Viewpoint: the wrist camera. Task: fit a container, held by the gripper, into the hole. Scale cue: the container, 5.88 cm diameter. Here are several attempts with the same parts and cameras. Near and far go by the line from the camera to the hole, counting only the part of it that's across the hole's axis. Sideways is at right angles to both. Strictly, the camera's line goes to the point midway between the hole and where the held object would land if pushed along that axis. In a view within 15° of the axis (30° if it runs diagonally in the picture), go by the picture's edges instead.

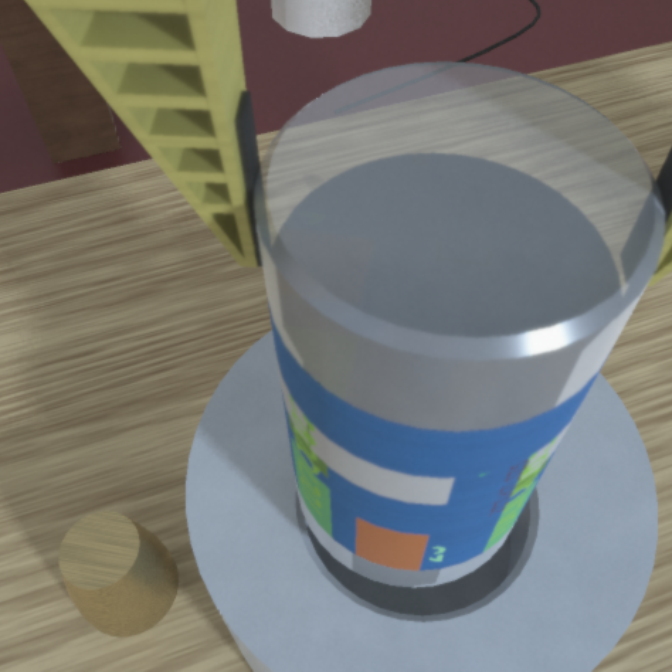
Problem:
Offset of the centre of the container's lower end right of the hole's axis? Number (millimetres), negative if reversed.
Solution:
-3

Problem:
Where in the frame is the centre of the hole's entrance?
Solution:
(416, 495)

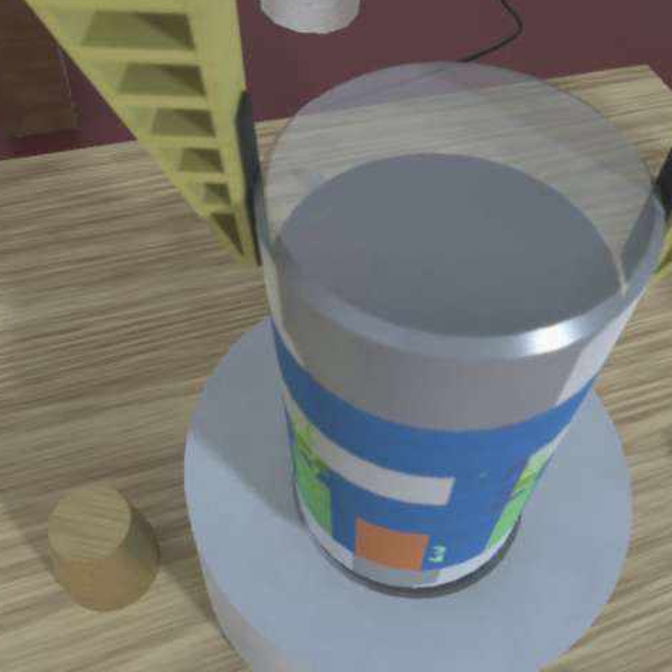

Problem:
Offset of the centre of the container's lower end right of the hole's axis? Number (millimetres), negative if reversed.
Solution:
-1

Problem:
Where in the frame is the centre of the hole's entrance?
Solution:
(408, 479)

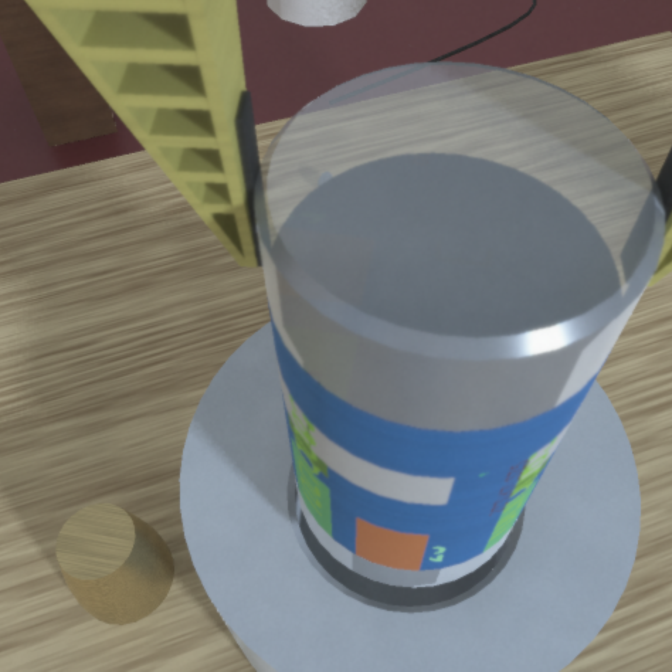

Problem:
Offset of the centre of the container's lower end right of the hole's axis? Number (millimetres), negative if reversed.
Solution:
0

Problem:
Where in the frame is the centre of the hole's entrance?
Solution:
(405, 489)

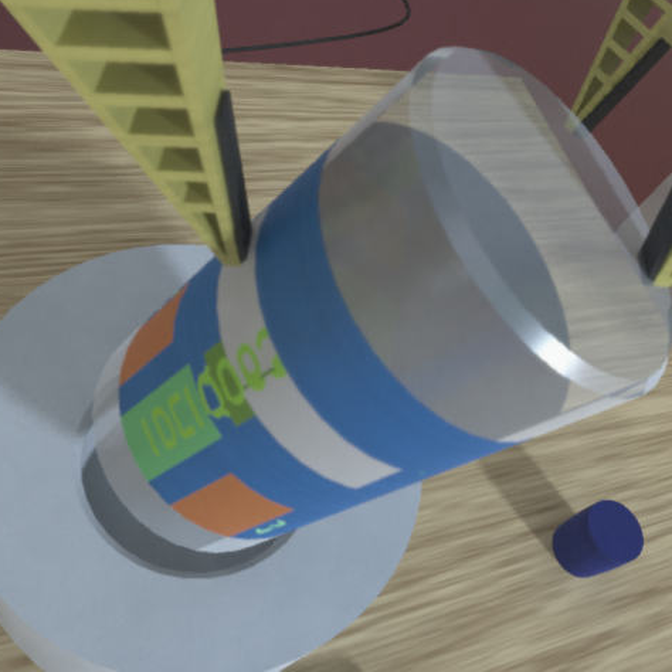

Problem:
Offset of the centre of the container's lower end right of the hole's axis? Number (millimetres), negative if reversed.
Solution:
-1

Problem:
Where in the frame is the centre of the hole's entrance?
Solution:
(201, 455)

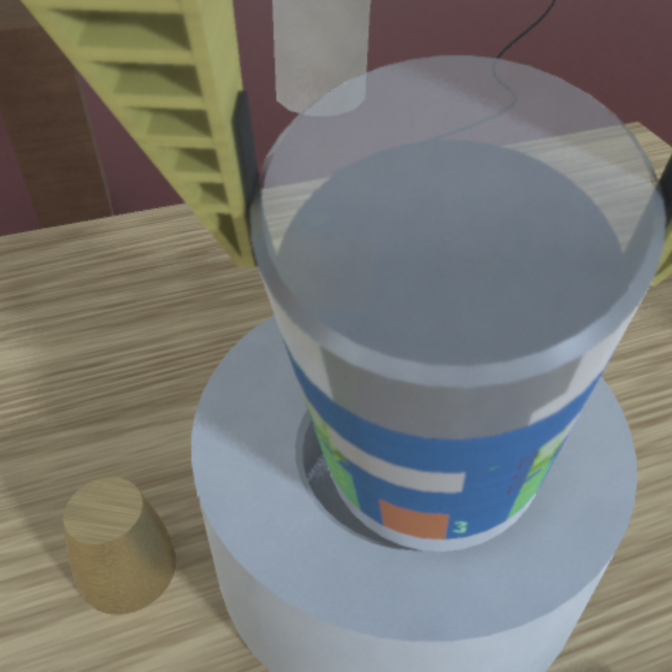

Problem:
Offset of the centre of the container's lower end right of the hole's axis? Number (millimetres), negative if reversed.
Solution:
7

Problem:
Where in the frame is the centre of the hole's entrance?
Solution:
(409, 446)

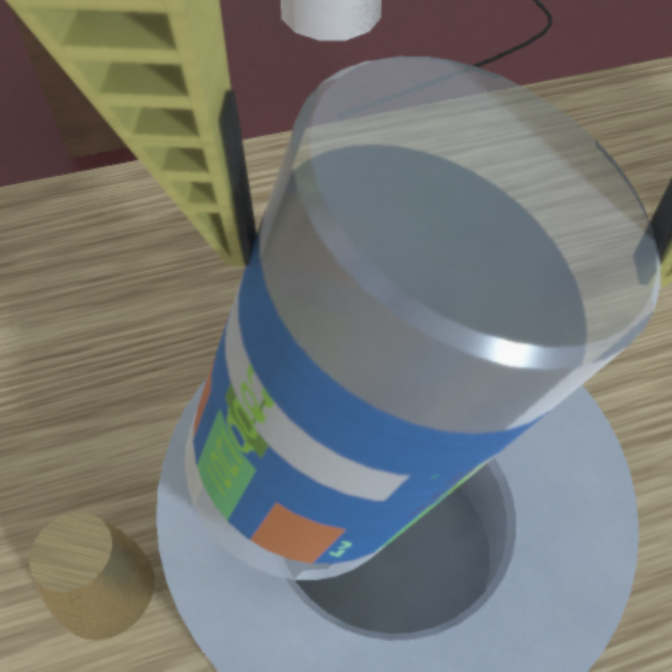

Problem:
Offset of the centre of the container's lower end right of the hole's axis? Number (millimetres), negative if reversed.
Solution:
-24

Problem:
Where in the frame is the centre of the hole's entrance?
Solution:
(391, 509)

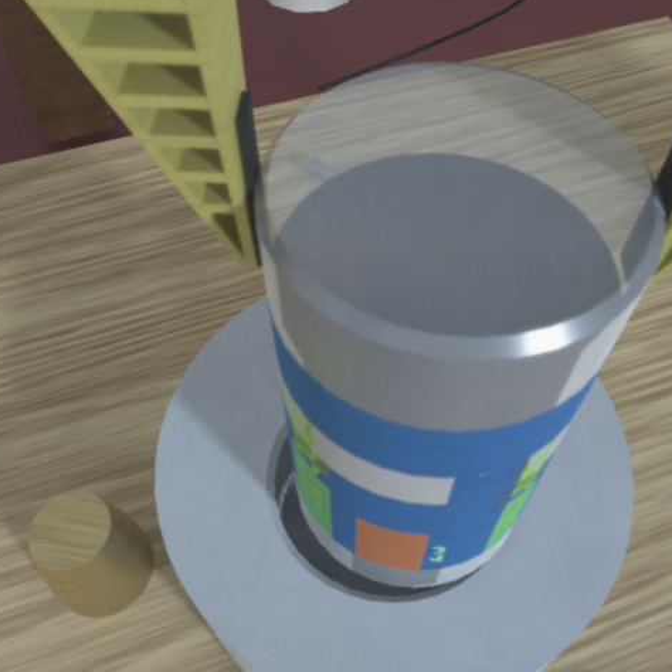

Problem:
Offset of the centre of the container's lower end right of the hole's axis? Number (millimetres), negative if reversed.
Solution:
5

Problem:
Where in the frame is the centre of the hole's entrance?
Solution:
(389, 475)

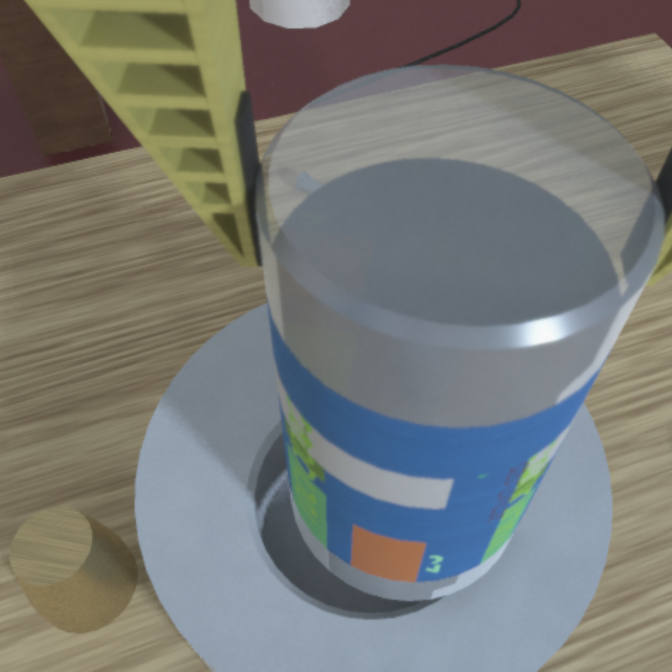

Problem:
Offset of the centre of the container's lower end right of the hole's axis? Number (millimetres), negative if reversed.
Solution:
9

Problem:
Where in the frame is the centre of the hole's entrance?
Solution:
(369, 491)
